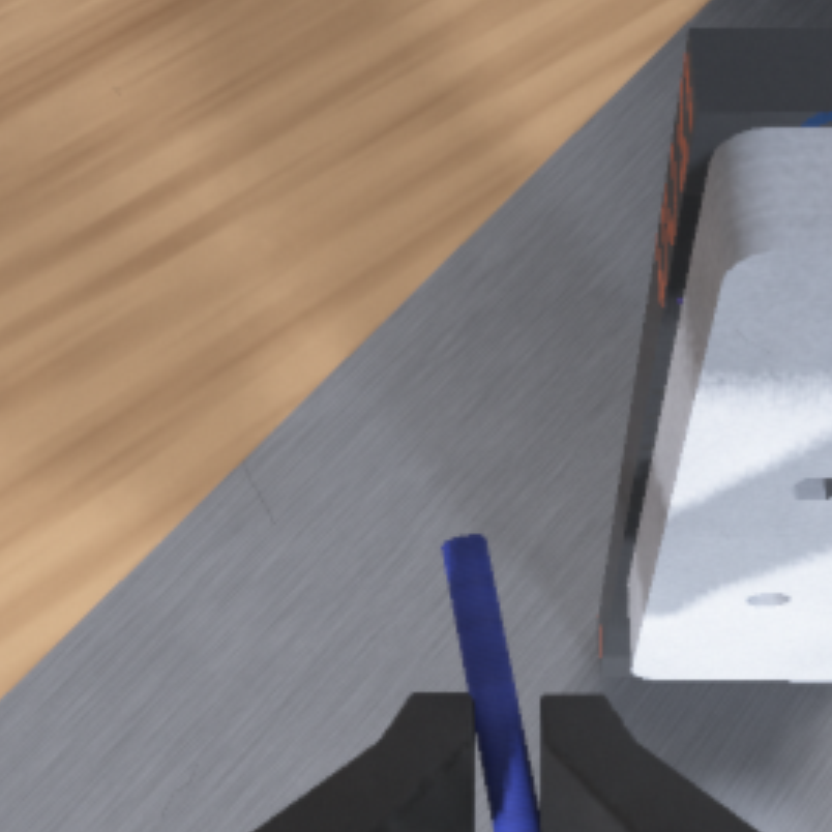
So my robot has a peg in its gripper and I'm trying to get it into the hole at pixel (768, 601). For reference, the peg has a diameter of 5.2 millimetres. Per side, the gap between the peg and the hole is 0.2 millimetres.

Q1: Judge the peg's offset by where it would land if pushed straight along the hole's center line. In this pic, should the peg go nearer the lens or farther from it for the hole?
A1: Farther
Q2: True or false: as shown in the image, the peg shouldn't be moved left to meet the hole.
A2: True
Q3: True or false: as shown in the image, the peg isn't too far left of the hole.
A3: False
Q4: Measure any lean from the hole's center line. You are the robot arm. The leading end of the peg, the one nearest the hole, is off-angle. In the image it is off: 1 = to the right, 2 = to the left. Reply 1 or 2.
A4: 2
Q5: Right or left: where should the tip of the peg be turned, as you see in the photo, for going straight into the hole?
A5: right
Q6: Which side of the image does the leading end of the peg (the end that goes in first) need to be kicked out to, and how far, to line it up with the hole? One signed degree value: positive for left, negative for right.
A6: -10°
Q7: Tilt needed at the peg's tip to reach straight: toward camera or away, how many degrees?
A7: Away, 13°
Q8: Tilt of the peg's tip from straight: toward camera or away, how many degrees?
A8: Toward, 13°
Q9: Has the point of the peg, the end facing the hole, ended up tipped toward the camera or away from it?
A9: Toward the camera
